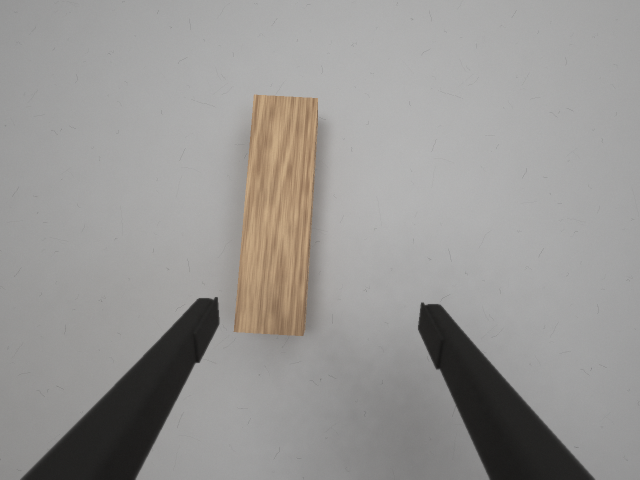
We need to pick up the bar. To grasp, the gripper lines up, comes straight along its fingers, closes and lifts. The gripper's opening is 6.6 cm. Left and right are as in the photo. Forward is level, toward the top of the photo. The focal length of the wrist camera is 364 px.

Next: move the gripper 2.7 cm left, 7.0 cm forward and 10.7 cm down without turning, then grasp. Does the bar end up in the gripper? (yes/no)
yes

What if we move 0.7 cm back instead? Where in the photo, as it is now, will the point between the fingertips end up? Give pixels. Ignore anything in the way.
(319, 334)

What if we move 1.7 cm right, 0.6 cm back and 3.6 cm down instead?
(358, 320)

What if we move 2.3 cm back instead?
(318, 385)

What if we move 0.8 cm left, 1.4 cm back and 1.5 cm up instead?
(292, 365)
